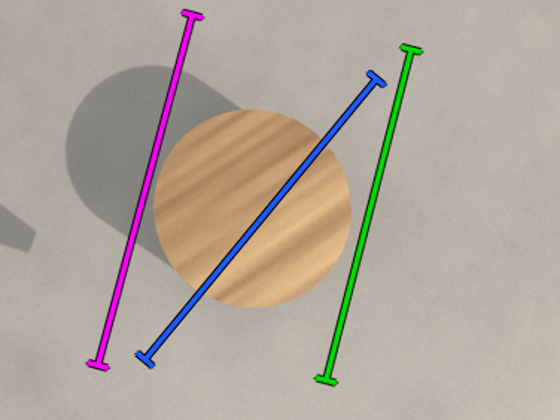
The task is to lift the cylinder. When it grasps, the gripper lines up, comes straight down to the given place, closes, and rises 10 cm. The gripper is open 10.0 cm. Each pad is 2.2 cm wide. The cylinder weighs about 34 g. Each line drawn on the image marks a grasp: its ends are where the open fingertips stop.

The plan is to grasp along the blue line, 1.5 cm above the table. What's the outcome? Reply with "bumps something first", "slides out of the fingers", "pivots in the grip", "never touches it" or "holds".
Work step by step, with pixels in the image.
Open fingertips: (145, 359) and (376, 79)
Way in: clear.
The fingers overlap it by 1.3 cm from their tips.
Width at the pads: 4.9 cm
Once gripped, the pads press on it head-on.
Weight: about 34 g
Center of mass: (248, 209), 0.4 cm horizontally from the middle of where it's gripped
The pads can hold that.
Answer: holds
